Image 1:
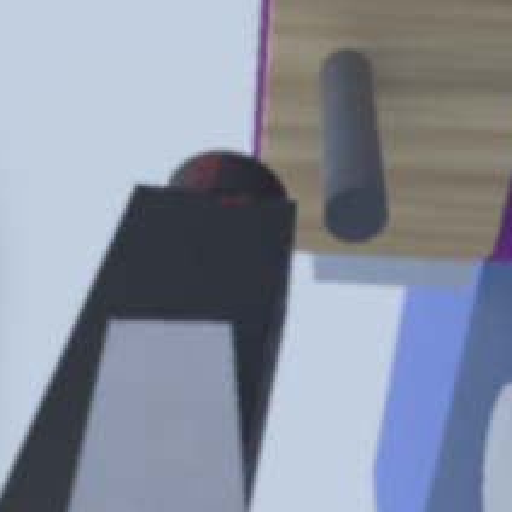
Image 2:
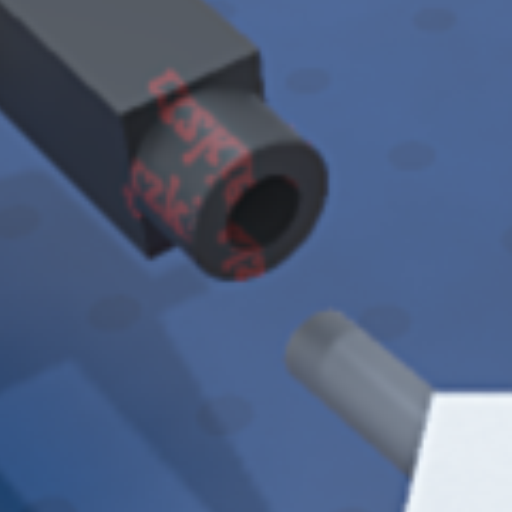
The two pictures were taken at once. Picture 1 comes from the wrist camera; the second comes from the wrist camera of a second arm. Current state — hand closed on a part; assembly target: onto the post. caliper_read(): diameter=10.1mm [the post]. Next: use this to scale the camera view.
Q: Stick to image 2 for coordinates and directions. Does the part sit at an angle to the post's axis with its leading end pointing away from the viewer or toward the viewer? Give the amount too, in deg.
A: 5 degrees away

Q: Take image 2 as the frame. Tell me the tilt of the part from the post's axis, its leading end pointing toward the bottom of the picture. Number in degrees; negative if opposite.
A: 3

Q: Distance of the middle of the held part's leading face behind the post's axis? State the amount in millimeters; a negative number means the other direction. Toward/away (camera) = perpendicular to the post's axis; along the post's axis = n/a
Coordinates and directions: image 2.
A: -18.3

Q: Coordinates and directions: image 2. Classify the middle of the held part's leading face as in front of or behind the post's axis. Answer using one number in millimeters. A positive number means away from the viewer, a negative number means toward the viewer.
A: -18.3

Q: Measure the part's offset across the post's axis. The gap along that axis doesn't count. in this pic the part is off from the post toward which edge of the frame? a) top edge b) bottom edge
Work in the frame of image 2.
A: a

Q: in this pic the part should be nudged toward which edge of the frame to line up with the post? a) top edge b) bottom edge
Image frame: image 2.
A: b

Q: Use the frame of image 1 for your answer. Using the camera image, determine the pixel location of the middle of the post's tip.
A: (355, 215)

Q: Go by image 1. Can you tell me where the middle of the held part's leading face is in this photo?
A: (226, 206)

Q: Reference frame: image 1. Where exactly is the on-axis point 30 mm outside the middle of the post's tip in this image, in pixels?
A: (365, 335)

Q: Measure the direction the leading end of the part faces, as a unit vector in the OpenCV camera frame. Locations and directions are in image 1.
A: [0.16, -0.65, 0.75]

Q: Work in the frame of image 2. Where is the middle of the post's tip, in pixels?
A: (317, 345)

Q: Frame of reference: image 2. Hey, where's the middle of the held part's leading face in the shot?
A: (263, 213)

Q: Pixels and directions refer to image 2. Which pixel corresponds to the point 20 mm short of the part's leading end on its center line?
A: (163, 120)

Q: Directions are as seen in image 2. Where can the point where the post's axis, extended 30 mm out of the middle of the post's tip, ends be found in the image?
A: (182, 229)

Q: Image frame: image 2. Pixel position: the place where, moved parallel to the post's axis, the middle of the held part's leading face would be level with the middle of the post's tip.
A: (280, 228)

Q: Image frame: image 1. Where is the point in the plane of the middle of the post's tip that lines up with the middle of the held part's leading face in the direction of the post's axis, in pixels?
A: (228, 195)

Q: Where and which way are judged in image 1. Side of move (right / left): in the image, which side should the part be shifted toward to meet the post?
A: Right
